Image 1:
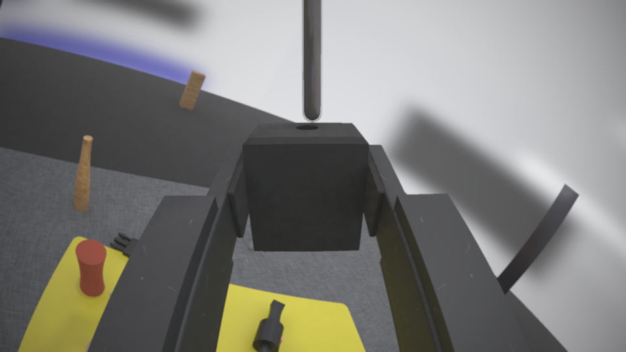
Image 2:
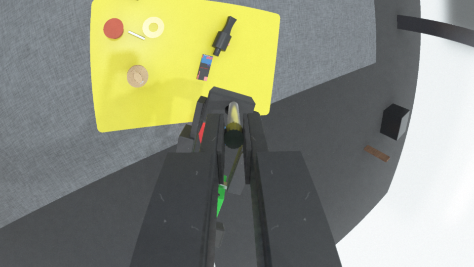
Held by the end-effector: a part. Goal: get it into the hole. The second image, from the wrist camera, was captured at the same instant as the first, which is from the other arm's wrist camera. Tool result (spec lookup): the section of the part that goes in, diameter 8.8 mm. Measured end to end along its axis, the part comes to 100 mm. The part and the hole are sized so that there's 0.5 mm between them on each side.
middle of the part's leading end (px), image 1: [312, 121]
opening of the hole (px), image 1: [307, 127]
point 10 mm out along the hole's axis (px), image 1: [307, 104]
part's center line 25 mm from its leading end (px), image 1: [312, 66]
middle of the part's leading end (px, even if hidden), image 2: [233, 105]
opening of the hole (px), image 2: [229, 110]
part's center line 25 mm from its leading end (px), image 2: [233, 110]
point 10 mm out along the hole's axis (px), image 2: [229, 112]
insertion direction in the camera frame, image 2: [-0.01, -0.33, 0.95]
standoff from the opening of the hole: 1.3 mm
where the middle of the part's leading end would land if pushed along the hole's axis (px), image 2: [233, 105]
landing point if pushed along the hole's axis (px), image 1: [312, 124]
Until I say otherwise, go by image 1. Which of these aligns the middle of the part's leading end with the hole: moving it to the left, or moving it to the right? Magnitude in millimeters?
left, 2.2 mm
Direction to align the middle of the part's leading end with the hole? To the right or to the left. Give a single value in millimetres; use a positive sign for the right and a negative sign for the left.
-2.2
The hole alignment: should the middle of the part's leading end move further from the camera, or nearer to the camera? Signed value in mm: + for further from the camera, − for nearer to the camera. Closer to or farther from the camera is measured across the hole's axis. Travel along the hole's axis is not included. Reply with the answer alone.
-6.0
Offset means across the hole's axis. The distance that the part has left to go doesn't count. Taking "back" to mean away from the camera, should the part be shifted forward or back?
forward
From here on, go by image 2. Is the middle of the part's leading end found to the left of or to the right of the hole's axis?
right
